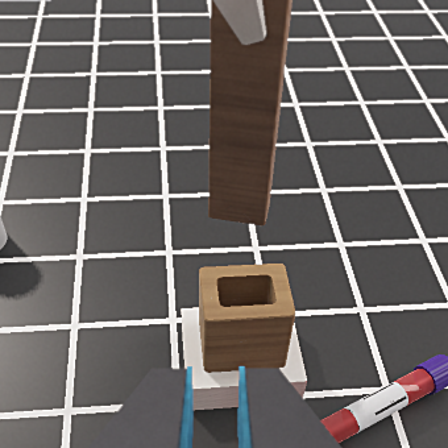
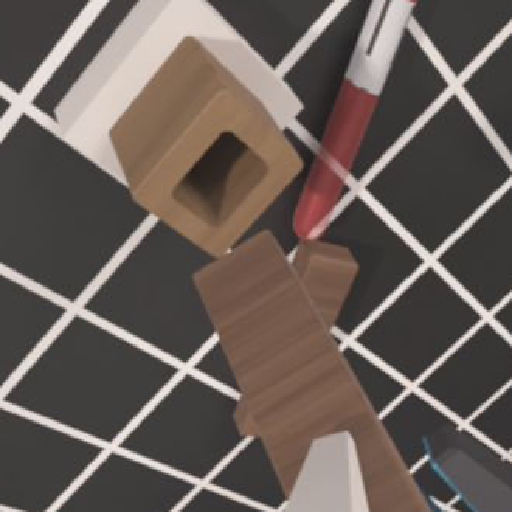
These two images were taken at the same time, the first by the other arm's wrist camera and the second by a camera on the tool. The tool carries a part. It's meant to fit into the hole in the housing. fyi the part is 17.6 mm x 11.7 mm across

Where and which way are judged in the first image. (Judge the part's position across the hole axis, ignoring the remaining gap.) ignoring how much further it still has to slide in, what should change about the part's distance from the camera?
make it closer

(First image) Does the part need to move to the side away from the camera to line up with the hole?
No

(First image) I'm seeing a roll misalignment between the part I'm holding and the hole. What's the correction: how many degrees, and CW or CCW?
17° CCW

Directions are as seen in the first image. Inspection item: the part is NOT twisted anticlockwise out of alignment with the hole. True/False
True

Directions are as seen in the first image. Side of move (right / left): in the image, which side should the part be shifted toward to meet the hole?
Right
